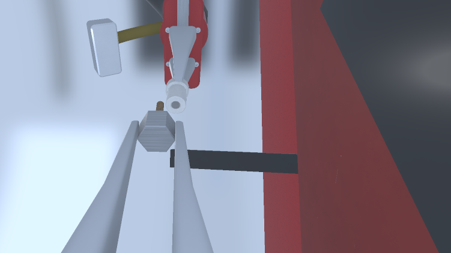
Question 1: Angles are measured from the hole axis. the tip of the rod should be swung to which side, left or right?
right

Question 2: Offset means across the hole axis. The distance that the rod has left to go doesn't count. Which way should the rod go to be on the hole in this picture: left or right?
right

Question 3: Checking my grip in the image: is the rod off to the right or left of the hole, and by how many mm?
Left, 9.2 mm

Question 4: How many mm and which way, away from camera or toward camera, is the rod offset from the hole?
3.5 mm toward the camera.

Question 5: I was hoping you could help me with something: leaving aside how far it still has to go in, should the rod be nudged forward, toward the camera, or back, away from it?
back

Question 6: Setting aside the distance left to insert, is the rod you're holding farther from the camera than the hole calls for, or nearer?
Nearer
